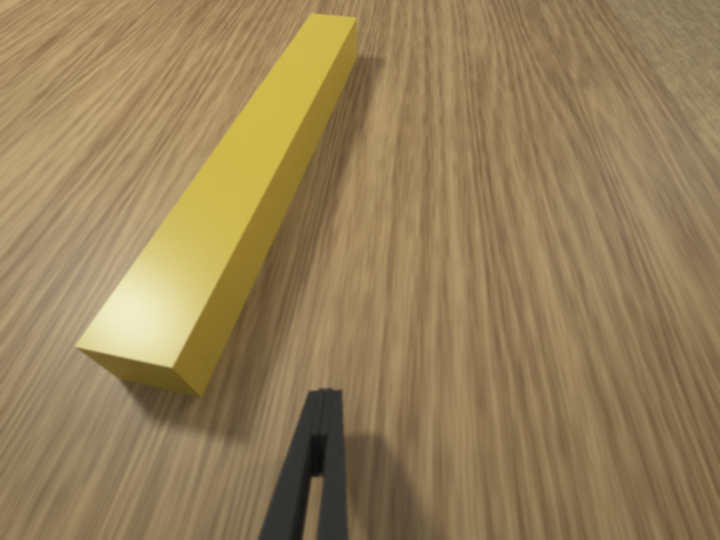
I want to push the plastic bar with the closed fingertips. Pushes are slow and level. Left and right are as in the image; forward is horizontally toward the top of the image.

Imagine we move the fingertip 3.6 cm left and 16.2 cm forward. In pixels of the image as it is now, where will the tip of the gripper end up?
(279, 126)

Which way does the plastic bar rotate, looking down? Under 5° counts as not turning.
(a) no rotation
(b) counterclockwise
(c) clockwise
a
